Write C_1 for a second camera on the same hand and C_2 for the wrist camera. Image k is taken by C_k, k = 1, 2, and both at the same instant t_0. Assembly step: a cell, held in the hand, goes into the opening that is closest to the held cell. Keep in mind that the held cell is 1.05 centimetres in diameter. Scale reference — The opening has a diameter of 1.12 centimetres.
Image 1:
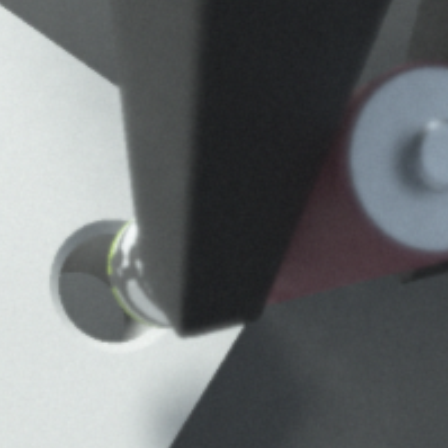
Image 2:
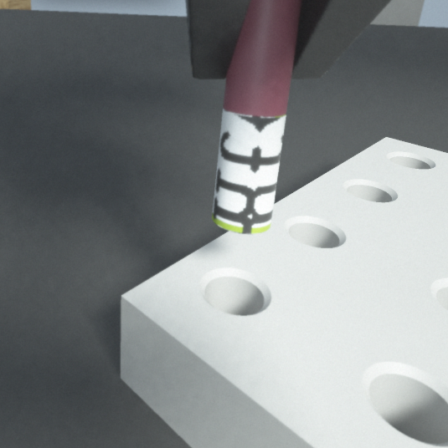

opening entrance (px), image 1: (115, 285)
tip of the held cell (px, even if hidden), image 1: (164, 269)
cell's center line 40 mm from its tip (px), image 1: (396, 175)
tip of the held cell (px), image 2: (240, 222)
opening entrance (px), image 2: (234, 290)
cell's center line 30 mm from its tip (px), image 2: (260, 57)
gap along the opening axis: 13.6 mm
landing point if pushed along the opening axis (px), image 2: (233, 282)
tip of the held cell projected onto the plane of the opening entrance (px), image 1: (120, 306)
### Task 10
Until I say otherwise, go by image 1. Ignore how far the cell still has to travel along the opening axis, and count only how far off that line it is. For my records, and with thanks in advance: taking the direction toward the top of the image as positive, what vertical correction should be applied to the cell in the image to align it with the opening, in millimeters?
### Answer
+2.1 mm
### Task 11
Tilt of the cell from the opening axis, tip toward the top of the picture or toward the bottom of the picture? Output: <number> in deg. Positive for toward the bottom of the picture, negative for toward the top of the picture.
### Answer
-8
